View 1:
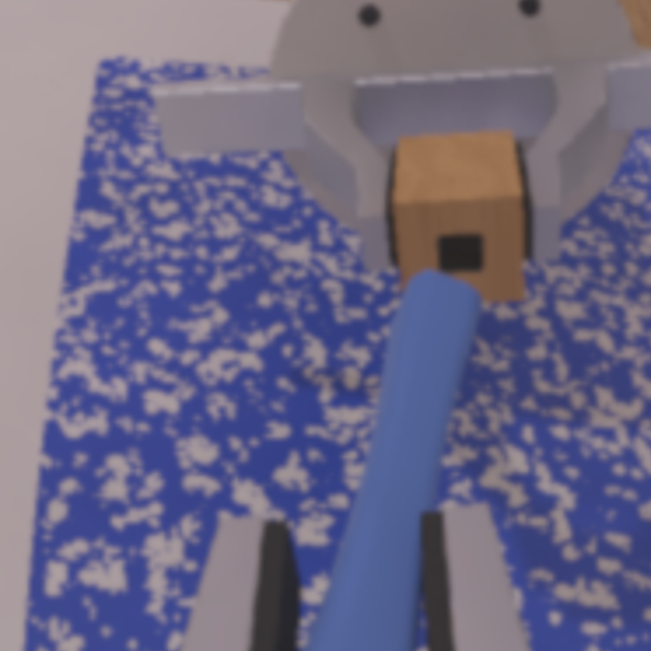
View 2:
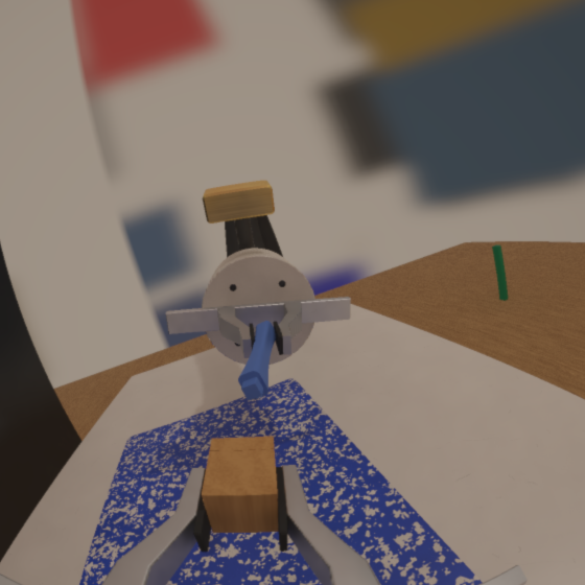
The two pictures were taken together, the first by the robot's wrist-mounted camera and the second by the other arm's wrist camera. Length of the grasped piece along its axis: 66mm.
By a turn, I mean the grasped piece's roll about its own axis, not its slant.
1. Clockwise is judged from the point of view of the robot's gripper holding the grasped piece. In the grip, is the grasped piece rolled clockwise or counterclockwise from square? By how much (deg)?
clockwise, 23 degrees
